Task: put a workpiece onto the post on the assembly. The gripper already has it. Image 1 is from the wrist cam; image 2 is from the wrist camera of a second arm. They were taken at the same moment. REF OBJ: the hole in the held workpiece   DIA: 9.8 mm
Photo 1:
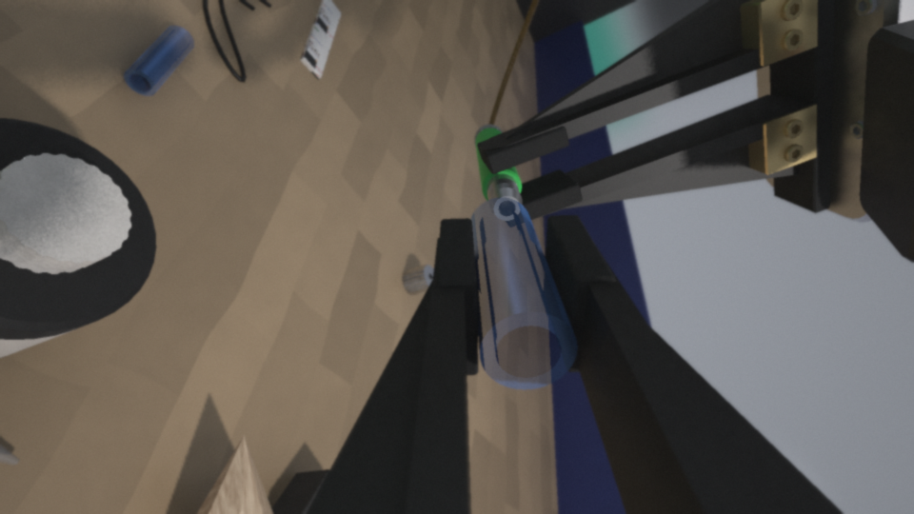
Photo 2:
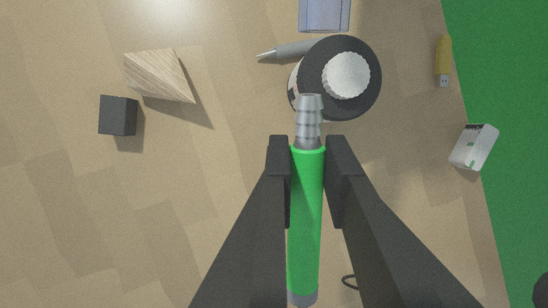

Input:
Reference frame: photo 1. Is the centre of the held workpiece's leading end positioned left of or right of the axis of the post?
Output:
Left
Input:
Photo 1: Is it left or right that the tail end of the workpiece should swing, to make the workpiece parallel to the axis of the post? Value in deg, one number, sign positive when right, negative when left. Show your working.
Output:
Leading end at (500, 225)
30 mm back along its center line: (514, 292)
If it were straight, that would be at (513, 293)
The difference has a component of 1.3 px right
At about 5.52 px/mm, that's 1.3 / 5.52 = 0.2 mm
Its tail end leans asin(0.2 / 30) = 0° that way
=> 0
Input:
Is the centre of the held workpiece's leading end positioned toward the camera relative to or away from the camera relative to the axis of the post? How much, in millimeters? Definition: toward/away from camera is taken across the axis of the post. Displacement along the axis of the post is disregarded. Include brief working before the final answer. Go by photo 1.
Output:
Photo 1: leading end at (500, 225), post at (507, 208)
Photo 2: leading end at (322, 31), post at (308, 94)
Let g be the gap along the axis, d the offset away from photo 1's camera, and s the offset to the right in photo 1
s ≈ -2.7 mm
In photo 1 it looks 3.6 mm out along the axis: 0.39 g + 0.92 d + 0.03 s = 3.6
In photo 2 it looks 18.0 mm out along the axis: 0.99 g - 0.13 s = 18.0
Solving: g = 17.8 mm, d = -3.6 mm
=> Toward, 3.6 mm
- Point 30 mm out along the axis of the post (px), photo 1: (520, 260)
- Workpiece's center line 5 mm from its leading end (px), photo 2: (323, 12)
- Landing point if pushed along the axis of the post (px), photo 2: (319, 93)
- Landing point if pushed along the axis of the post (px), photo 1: (494, 199)
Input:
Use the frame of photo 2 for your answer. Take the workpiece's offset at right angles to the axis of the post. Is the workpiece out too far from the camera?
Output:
Yes
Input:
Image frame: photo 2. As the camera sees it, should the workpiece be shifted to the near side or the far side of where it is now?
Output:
the near side
